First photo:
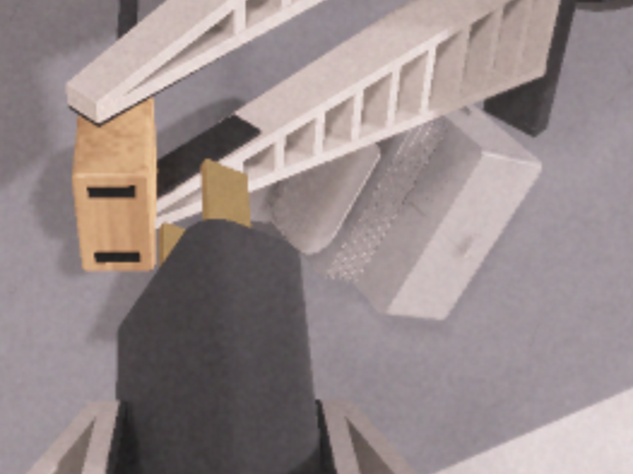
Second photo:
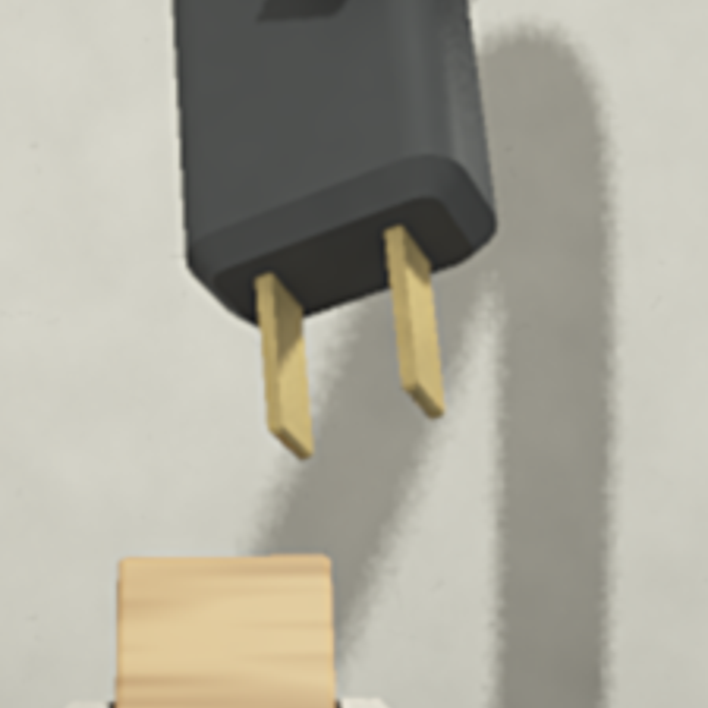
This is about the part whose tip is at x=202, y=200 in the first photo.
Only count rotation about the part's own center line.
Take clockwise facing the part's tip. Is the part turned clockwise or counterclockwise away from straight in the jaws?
counterclockwise
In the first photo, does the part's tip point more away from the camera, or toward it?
away
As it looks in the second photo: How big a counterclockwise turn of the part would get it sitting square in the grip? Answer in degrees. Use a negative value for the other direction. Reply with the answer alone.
-28
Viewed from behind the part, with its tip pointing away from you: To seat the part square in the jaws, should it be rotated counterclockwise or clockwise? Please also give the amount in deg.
counterclockwise, 28°
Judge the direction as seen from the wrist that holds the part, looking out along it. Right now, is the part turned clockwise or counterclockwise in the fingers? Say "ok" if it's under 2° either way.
clockwise
